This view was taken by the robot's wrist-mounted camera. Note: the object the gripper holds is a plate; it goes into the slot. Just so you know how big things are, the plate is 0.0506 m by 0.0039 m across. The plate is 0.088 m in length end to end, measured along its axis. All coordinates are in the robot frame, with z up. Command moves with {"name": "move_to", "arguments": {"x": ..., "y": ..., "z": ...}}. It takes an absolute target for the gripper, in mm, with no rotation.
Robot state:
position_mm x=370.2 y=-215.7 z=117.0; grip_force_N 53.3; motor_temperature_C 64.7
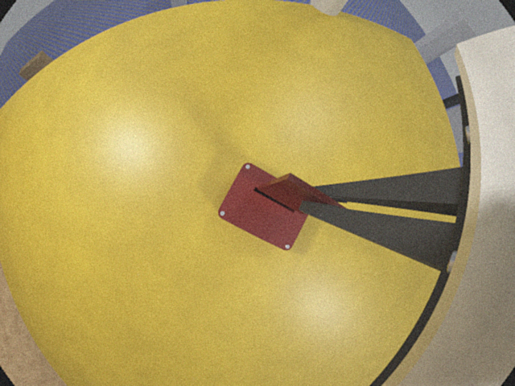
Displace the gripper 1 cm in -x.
{"name": "move_to", "arguments": {"x": 360.2, "y": -215.7, "z": 117.0}}
